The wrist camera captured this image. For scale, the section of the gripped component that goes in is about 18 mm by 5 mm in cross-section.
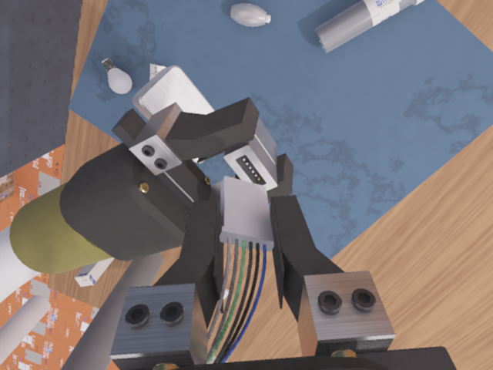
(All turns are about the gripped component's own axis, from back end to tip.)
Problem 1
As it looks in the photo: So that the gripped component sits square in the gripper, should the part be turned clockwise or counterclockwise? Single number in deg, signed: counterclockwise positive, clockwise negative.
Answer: 23

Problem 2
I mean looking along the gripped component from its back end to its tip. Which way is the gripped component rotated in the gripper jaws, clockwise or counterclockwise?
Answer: Clockwise
